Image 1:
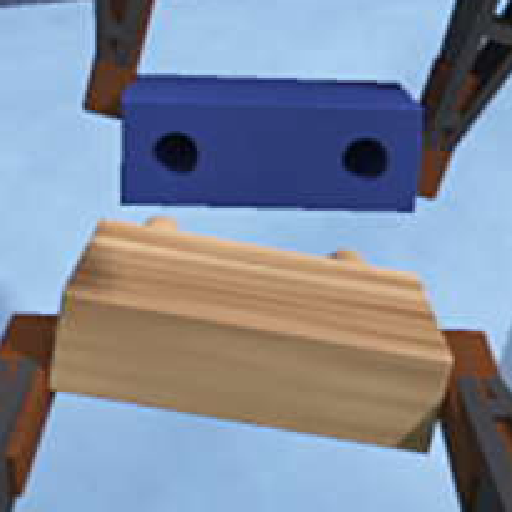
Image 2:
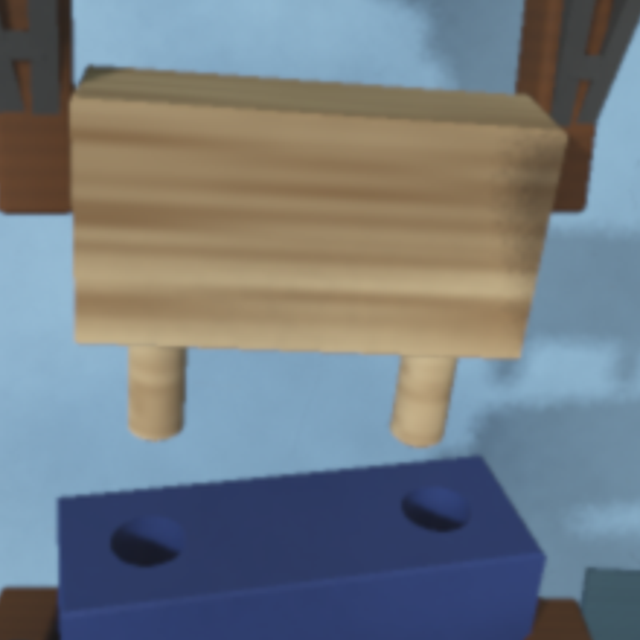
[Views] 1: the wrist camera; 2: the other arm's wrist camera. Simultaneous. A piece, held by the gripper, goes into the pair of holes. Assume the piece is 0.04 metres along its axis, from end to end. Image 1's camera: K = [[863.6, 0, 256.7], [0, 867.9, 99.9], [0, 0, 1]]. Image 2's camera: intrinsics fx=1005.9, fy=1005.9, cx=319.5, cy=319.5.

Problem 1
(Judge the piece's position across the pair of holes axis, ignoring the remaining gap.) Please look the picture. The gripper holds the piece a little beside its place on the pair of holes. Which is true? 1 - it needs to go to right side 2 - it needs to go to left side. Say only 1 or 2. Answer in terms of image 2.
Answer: 1
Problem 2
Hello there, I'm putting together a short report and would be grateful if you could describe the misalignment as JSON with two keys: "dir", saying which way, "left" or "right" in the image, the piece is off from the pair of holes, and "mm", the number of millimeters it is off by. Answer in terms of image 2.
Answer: {"dir": "left", "mm": 1.6}
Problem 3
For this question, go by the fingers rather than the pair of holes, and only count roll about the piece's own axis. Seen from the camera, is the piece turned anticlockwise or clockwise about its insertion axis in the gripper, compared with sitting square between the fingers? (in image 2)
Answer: Clockwise
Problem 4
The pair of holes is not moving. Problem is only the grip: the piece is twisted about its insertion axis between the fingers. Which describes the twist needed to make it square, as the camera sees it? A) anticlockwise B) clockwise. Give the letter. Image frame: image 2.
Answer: A
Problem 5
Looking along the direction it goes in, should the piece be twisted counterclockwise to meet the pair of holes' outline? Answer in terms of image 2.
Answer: Yes.
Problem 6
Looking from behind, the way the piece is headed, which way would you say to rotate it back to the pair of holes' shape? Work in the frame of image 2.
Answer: Counterclockwise.
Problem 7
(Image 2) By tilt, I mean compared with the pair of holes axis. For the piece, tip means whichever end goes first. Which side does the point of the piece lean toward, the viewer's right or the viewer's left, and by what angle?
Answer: The viewer's left, 2°
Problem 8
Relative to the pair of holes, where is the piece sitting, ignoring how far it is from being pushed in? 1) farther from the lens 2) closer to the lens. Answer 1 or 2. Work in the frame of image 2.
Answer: 1
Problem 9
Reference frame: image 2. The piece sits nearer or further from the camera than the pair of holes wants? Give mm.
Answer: Further, 15.7 mm.
